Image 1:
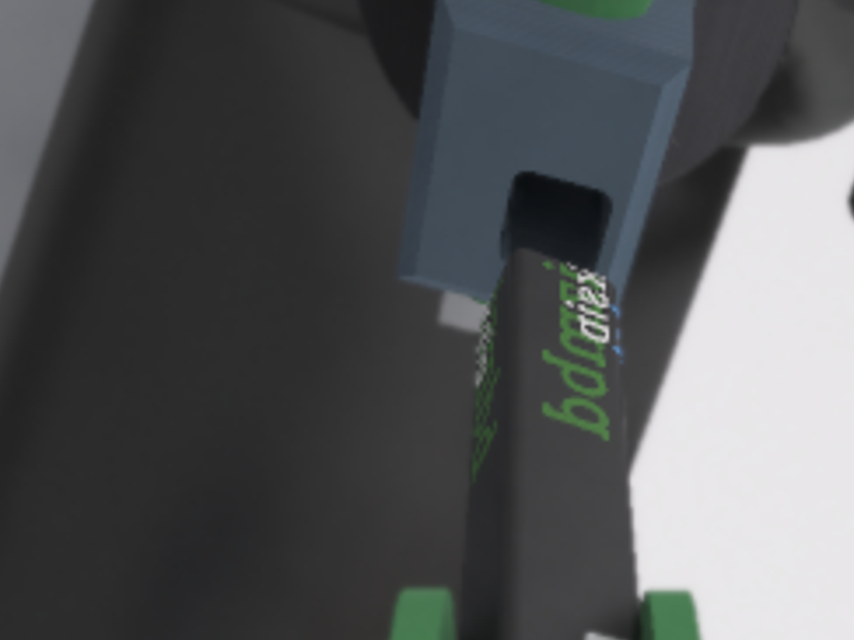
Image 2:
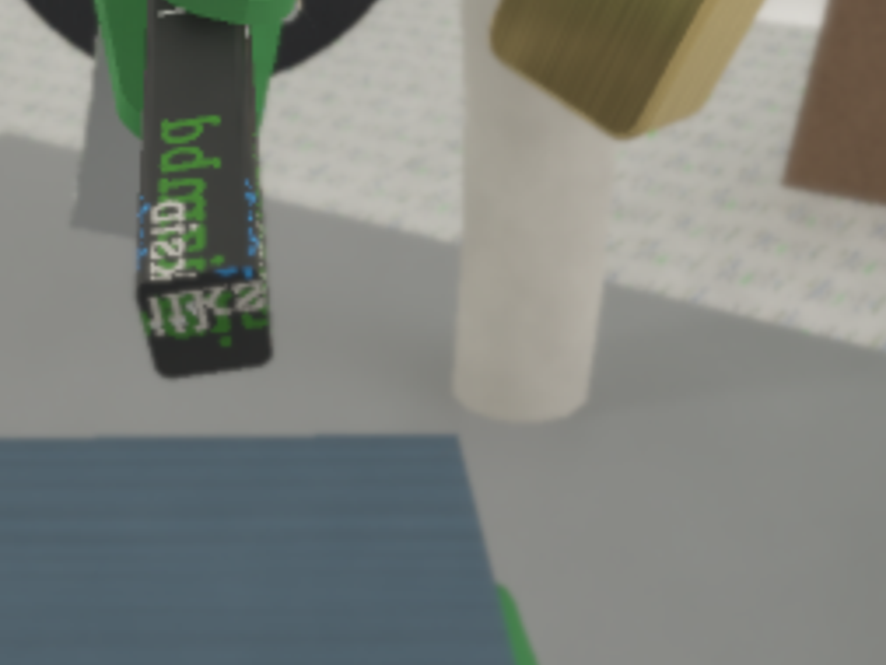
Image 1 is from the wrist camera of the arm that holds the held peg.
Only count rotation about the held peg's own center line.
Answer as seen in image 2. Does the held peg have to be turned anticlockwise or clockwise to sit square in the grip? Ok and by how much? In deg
22° clockwise
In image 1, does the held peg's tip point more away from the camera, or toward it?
away
